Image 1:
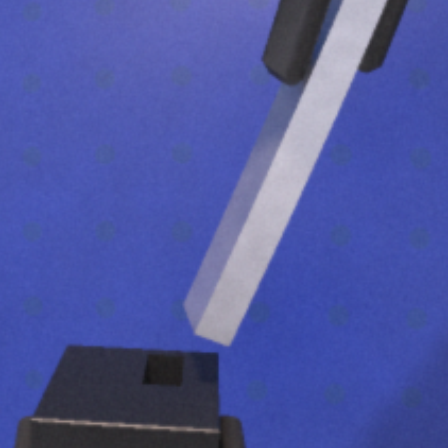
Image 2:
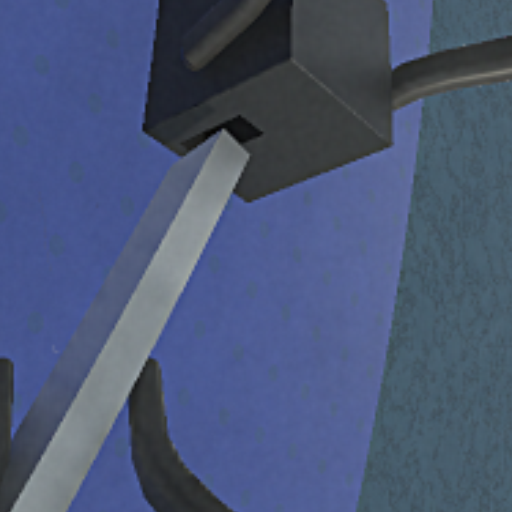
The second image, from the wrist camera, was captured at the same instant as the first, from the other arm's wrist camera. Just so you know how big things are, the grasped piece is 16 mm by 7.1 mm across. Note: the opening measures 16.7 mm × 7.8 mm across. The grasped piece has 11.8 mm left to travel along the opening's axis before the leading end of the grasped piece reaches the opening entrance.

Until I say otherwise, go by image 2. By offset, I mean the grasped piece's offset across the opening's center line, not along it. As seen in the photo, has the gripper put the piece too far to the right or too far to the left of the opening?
It has put it too far to the left.
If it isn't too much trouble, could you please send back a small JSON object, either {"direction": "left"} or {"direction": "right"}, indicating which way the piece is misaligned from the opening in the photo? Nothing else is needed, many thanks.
{"direction": "left"}
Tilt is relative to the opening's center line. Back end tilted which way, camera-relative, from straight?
Toward the camera.
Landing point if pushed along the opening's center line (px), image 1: (201, 381)
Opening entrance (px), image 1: (164, 369)
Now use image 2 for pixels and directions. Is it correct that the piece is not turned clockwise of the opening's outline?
Yes
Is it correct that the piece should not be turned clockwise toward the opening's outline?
No
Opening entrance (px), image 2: (221, 138)
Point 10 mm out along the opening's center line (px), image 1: (166, 323)
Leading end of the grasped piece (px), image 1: (205, 324)
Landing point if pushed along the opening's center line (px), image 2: (214, 110)
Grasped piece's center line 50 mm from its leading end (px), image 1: (313, 85)
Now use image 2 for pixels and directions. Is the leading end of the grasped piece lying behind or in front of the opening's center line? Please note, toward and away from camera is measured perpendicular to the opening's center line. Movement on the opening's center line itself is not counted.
In front
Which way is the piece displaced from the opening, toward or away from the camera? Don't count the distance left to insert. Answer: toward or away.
toward
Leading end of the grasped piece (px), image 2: (209, 160)
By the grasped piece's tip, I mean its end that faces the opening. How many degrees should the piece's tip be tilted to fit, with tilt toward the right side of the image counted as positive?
-15.4°
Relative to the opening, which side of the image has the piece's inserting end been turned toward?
Right
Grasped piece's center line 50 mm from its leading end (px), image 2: (105, 352)
